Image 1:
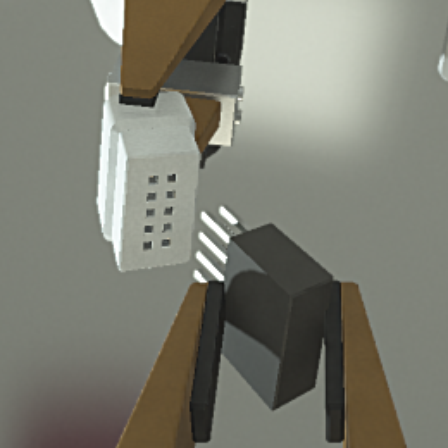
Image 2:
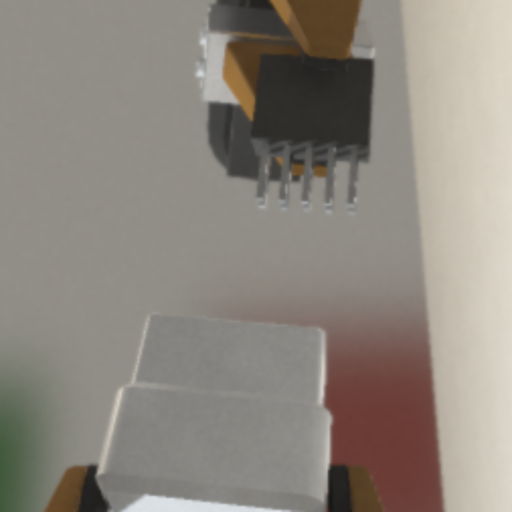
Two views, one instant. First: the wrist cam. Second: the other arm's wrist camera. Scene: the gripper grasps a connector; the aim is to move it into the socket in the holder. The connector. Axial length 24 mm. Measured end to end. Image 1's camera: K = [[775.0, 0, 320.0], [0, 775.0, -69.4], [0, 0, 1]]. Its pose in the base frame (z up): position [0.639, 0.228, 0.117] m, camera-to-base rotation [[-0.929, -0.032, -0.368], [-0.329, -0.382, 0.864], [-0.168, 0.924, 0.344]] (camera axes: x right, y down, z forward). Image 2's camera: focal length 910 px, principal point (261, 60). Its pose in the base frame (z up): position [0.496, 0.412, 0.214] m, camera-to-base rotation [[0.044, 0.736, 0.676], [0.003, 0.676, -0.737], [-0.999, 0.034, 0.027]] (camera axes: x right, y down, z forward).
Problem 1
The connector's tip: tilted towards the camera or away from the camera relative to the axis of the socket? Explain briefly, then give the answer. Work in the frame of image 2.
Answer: Tip at (305, 206)
20 mm back along its center line: (316, 90)
If it were straight, that would be at (316, 112)
The difference has a component of 26.9 px towards the camera
At about 4.11 px/mm, that's 26.9 / 4.11 = 6.5 mm
Its back end leans asin(6.5 / 20) = 19° that way, so its tip points away from the camera
Answer: Away
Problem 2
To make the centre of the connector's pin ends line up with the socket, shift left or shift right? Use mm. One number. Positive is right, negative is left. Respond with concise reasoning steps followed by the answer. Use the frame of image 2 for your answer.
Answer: Tip at (305, 206), socket at (238, 345)
Gap along the axis ≈ 22.4 mm
Pushed straight in, it lands at (291, 337)
Its miss has a component of 51.1 px right
Scale that way ≈ 7.21 px/mm
Offset = 51.1 / 7.21 = 7.1 mm
Answer: -7.1
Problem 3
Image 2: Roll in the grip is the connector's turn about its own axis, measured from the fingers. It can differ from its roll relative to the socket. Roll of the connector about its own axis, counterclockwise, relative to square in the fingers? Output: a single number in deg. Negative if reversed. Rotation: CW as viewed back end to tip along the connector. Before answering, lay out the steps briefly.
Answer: Across its tip, its midline runs from (257, 203) to (354, 209)
Square in the fingers, that would run from (257, 200) to (353, 212)
So it's rolled about 10° clockwise
Answer: -10
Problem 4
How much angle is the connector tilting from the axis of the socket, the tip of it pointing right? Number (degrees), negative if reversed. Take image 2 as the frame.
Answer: 2
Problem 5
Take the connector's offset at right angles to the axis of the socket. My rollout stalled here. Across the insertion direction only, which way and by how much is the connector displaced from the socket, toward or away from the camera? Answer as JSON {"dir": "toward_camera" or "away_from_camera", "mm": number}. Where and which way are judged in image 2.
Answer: {"dir": "toward_camera", "mm": 4.3}
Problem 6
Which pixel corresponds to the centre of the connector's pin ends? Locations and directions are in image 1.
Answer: (209, 249)
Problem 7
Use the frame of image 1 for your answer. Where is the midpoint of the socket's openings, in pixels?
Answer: (159, 212)
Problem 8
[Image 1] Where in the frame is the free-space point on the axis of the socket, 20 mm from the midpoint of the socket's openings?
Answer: (181, 282)
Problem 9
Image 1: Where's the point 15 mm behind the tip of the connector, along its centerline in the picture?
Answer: (264, 304)
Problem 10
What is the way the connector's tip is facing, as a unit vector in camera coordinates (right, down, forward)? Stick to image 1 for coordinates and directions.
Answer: [-0.65, -0.25, 0.72]
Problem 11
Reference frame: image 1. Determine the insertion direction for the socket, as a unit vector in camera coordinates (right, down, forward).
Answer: [-0.36, -0.26, 0.89]
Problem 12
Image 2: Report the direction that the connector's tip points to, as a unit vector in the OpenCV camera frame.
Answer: [-0.11, 0.89, -0.45]
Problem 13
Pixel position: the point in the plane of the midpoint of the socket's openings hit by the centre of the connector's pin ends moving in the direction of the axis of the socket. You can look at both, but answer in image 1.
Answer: (181, 175)
